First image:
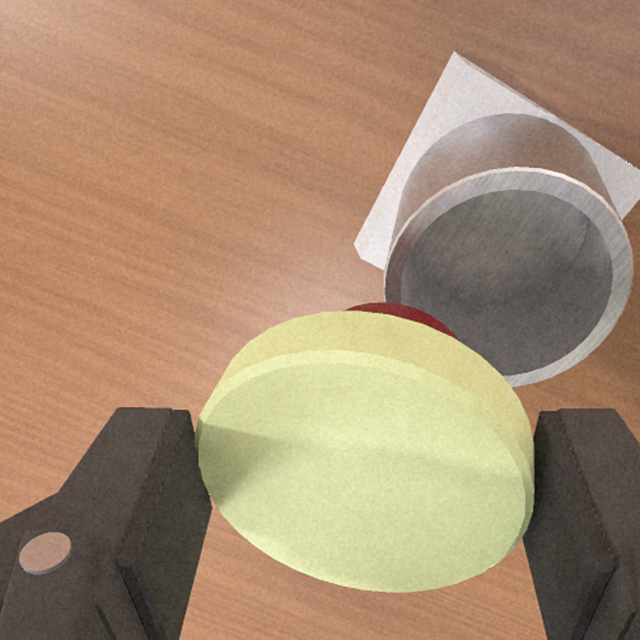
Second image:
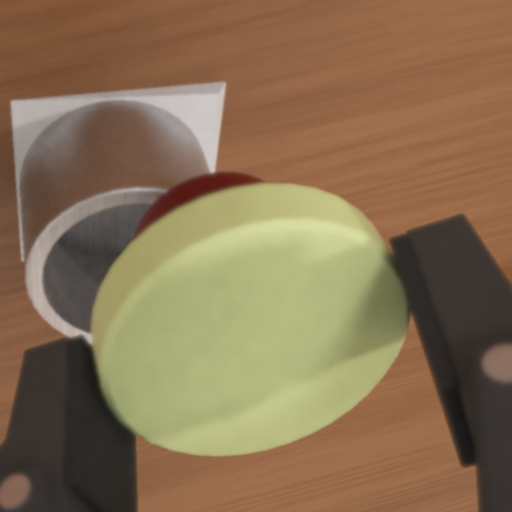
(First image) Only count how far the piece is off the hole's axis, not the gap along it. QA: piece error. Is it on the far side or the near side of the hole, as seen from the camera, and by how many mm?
Far side, 8.9 mm
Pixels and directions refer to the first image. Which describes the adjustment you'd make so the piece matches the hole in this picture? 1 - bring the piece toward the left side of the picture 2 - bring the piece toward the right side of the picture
2
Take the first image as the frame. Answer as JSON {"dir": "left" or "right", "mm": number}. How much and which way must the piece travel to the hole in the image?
{"dir": "right", "mm": 17.6}
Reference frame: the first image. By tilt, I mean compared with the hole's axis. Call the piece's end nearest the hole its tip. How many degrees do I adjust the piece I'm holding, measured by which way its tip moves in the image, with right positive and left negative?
-4°
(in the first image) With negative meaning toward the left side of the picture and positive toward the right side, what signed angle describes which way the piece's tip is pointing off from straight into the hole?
+4°
